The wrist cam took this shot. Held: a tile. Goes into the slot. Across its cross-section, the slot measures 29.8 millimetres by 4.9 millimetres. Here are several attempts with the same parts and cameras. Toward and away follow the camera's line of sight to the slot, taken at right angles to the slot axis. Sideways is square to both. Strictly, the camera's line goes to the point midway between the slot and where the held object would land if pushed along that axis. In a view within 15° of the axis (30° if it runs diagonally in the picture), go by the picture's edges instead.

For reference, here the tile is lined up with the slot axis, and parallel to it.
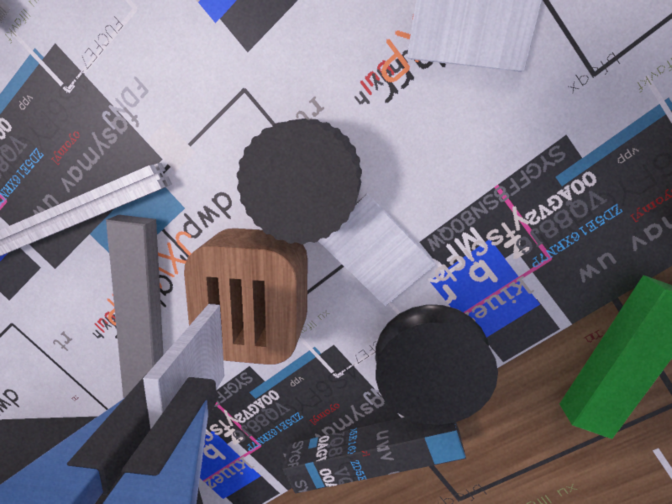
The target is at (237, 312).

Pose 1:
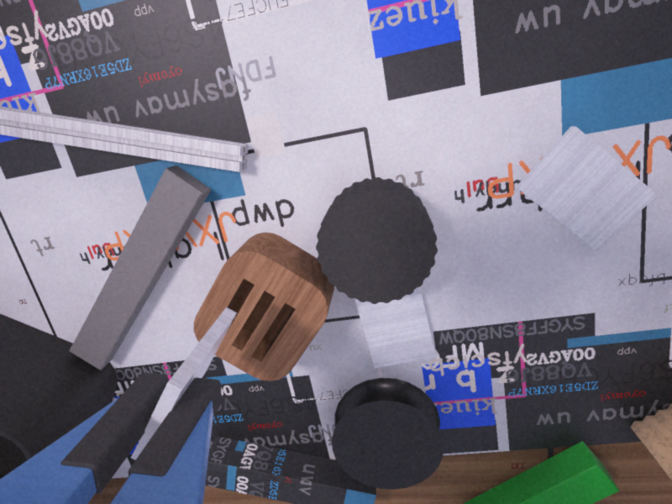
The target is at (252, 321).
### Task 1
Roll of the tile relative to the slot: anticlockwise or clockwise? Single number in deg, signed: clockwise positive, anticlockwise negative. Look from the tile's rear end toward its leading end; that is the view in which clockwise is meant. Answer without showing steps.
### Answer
-2
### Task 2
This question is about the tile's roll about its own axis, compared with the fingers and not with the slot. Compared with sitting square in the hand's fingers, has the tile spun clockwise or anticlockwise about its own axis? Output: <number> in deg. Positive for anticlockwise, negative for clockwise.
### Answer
-27
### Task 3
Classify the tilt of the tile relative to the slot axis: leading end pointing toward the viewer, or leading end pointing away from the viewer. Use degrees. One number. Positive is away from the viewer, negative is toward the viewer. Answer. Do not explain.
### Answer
0
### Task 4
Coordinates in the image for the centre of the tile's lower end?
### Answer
(215, 340)

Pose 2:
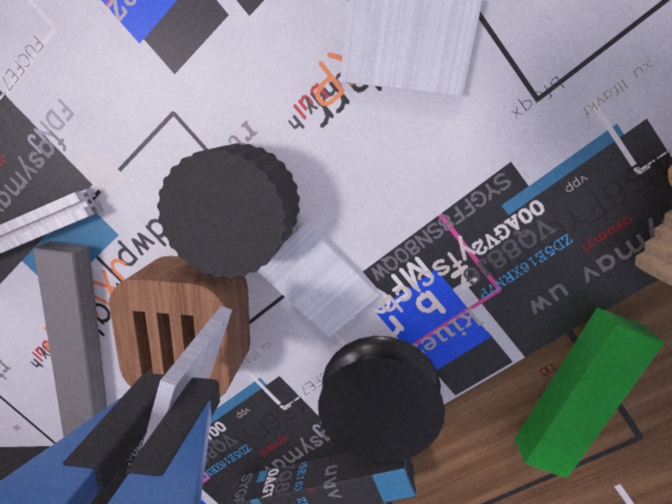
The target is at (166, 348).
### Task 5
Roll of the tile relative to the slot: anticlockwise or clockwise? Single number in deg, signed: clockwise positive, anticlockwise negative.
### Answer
19
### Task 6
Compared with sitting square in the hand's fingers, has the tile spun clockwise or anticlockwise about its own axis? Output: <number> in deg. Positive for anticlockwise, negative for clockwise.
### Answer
-19
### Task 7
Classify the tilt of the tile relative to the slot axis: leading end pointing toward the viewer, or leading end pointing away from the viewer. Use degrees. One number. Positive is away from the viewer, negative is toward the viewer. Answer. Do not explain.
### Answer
0
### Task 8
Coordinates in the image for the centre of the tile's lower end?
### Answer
(216, 340)

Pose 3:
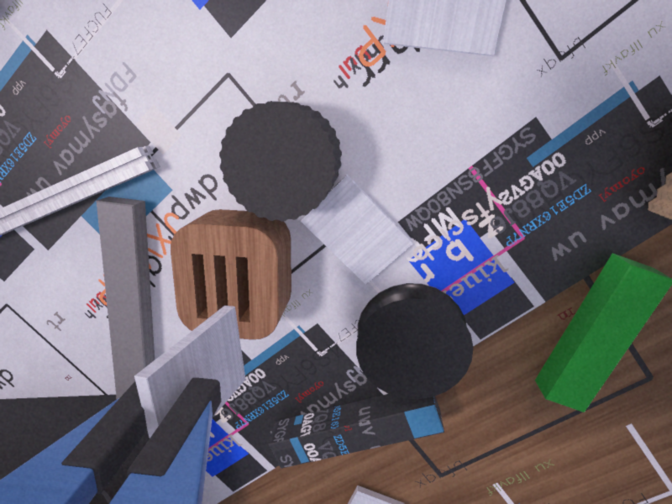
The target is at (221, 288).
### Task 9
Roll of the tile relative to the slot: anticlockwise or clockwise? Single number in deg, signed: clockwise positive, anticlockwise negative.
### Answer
-5
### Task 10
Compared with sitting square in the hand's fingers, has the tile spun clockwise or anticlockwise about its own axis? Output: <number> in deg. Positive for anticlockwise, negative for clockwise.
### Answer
5
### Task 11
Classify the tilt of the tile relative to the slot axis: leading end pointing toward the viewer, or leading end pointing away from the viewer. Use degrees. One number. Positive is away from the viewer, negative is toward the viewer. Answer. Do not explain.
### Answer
-7
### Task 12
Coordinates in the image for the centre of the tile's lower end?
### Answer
(235, 343)

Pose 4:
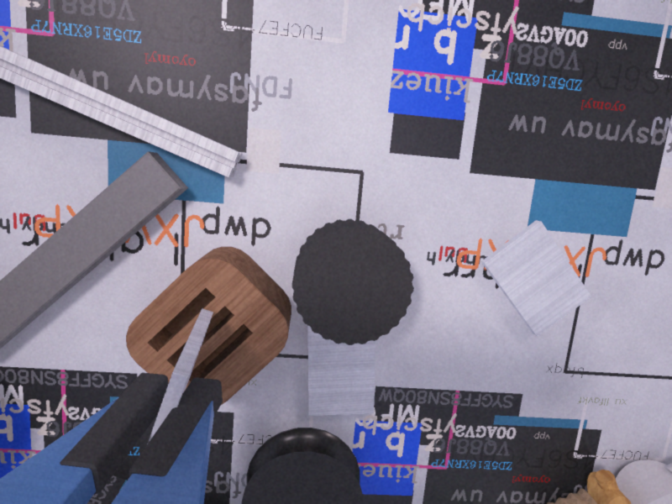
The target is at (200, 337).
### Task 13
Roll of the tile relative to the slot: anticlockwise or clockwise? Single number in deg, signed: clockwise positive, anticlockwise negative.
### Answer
-26
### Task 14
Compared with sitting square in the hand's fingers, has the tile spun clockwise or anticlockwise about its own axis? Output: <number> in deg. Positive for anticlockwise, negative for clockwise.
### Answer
-20
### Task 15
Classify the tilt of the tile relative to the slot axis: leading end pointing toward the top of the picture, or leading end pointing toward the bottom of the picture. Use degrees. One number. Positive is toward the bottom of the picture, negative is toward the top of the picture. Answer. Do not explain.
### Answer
-4
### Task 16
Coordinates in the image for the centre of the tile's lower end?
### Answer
(195, 345)

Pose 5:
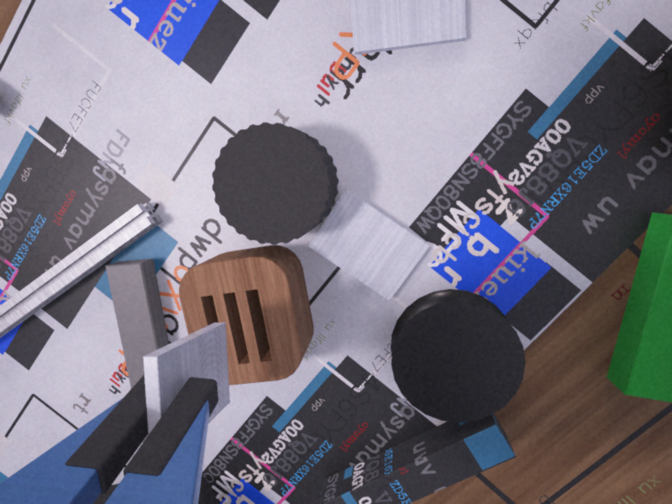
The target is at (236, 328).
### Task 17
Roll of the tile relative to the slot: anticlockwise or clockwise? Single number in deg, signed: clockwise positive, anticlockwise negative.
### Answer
6
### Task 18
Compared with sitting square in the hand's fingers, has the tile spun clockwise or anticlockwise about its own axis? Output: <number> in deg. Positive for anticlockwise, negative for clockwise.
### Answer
6
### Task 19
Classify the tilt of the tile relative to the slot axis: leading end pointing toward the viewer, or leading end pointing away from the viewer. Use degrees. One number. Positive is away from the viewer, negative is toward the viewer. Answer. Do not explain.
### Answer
5
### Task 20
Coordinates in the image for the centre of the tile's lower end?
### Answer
(222, 362)

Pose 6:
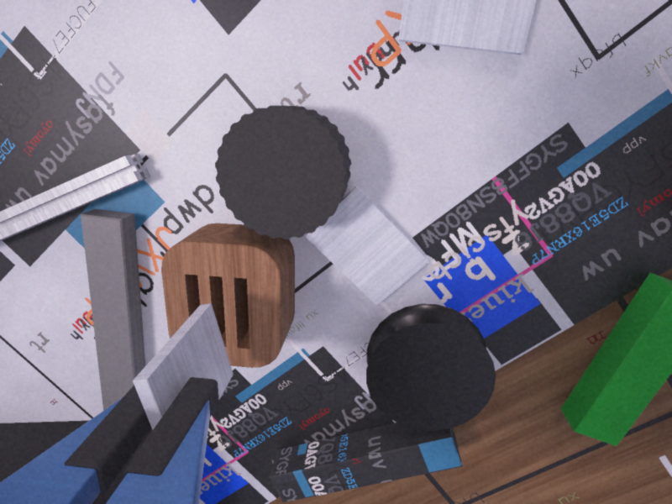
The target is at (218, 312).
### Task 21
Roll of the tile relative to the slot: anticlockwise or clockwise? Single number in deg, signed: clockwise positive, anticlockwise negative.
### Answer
-12
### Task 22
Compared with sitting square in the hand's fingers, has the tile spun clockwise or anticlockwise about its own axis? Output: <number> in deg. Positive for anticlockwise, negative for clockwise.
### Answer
12
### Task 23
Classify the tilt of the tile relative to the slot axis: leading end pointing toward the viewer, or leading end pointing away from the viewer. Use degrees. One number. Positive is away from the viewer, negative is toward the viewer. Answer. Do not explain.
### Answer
-1
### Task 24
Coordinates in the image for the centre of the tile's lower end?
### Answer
(217, 340)

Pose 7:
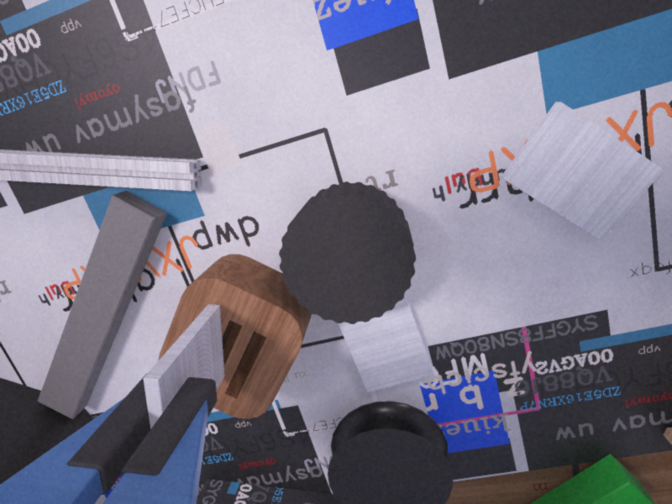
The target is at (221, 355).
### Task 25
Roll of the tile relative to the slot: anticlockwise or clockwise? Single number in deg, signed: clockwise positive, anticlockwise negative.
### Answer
-24
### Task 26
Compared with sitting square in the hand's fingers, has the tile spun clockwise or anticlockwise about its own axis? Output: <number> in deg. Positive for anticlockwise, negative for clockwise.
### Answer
0
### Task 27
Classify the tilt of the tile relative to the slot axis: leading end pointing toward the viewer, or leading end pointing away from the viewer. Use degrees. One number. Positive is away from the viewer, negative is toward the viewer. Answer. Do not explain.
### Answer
-1
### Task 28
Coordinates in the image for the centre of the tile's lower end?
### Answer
(217, 341)
